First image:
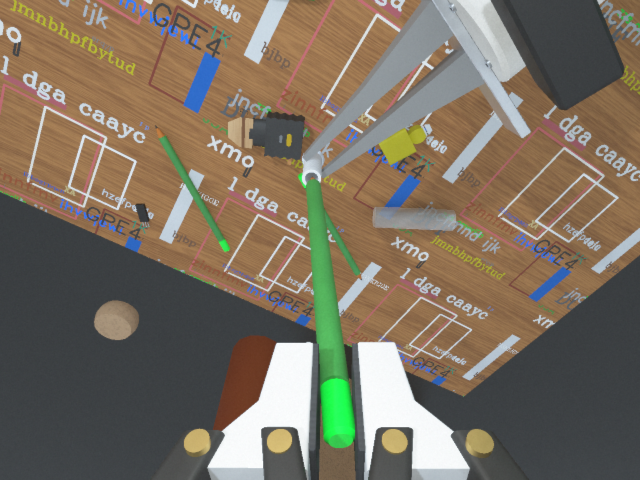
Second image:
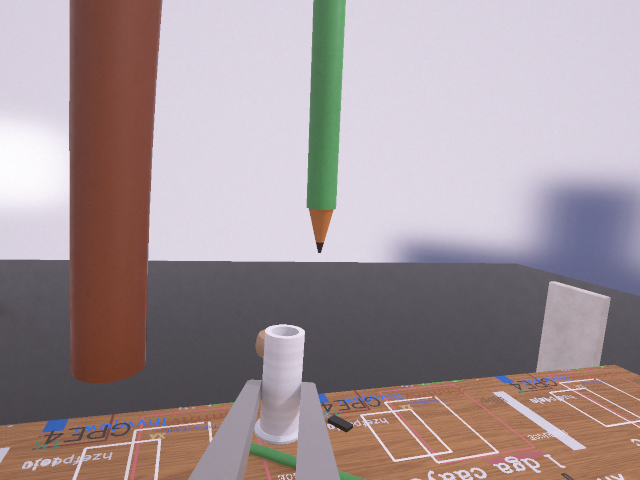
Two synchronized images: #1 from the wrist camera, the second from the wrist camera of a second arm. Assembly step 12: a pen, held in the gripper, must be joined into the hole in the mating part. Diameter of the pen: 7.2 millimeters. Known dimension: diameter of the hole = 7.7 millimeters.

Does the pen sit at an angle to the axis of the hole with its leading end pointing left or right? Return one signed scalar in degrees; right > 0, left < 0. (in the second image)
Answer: 2

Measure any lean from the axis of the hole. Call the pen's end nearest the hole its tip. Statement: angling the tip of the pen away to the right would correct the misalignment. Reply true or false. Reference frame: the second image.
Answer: false

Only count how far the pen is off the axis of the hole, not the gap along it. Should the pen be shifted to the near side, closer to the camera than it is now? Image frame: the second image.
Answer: No

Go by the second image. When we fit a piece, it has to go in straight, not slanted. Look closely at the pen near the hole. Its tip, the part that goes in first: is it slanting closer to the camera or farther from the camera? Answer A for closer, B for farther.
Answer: B

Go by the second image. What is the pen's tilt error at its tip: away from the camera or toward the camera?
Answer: The tip is off by 4° away from the camera.
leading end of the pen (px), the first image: x=312, y=177
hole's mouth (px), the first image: x=311, y=178
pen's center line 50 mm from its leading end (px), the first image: x=317, y=225
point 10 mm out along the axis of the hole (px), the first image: x=310, y=186
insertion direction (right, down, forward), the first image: [0.02, -0.54, 0.84]
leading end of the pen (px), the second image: x=319, y=252
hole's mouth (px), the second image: x=285, y=331
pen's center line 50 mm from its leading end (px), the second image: x=328, y=35
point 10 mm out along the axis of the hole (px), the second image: x=287, y=295
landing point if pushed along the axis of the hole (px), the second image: x=312, y=345
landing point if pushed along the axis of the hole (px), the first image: x=314, y=159

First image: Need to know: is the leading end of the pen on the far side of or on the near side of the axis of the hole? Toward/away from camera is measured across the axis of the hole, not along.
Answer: near side

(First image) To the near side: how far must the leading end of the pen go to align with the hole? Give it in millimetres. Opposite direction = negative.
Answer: -12

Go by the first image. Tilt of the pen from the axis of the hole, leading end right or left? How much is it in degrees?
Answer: left, 4 deg

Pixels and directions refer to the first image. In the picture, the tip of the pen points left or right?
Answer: left
